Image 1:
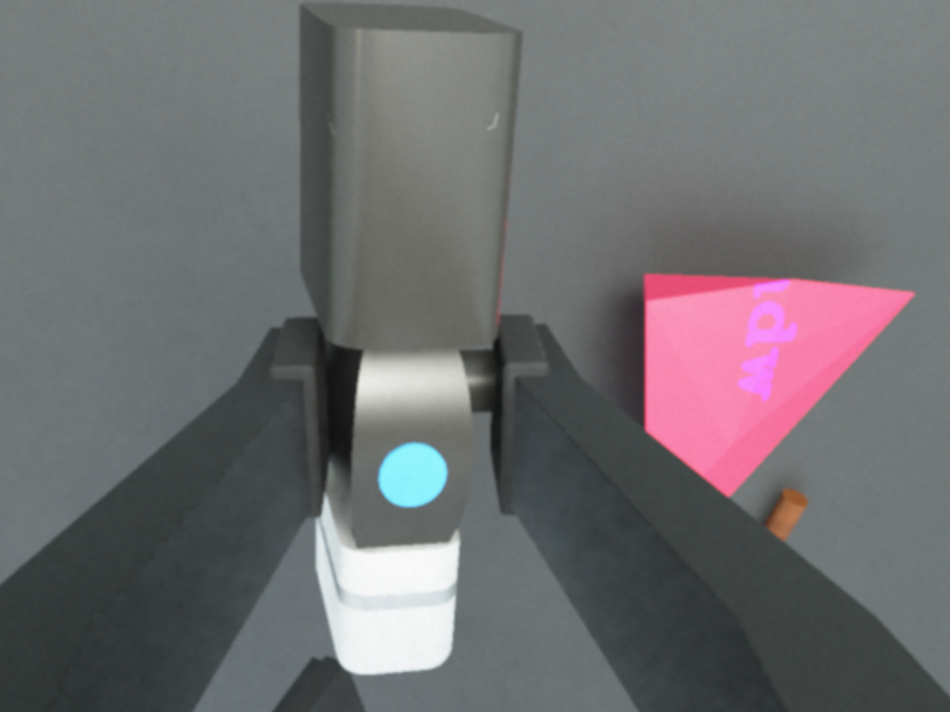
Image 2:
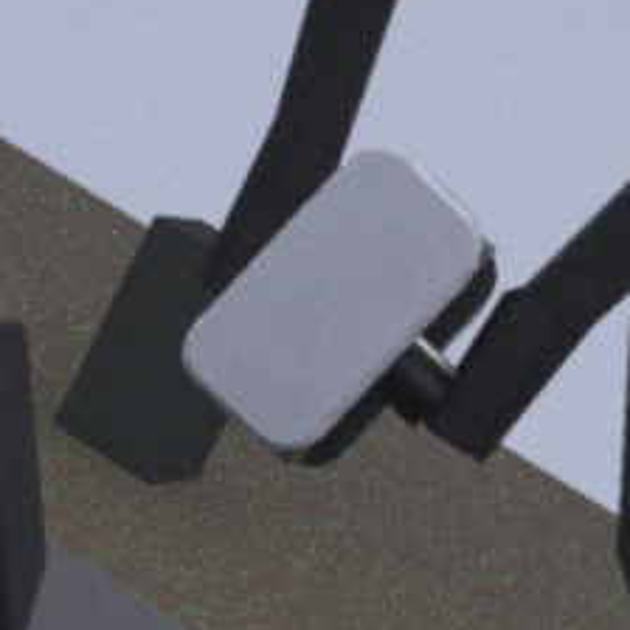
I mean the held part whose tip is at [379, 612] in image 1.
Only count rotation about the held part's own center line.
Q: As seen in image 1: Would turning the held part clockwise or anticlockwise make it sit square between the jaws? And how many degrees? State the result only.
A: 11° clockwise
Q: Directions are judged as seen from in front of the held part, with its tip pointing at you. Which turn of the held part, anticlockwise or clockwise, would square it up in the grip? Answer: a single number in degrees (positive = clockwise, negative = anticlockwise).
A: -11
